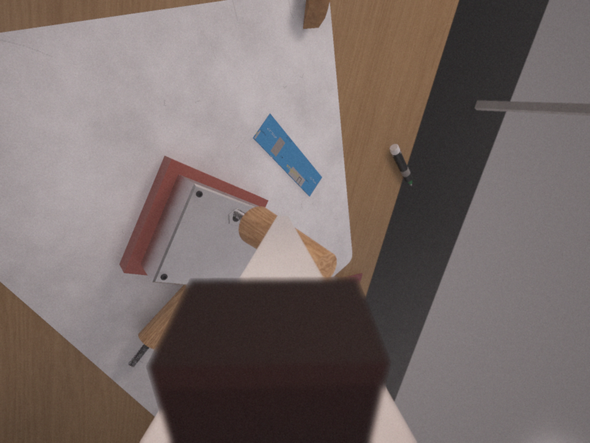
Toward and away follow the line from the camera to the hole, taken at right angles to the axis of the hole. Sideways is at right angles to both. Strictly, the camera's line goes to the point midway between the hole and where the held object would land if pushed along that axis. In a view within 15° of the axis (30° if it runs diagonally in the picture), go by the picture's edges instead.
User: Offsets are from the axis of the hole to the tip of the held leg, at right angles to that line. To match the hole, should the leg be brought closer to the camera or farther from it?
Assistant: Farther
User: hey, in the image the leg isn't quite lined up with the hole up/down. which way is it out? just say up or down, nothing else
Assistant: up
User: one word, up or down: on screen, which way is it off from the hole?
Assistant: up
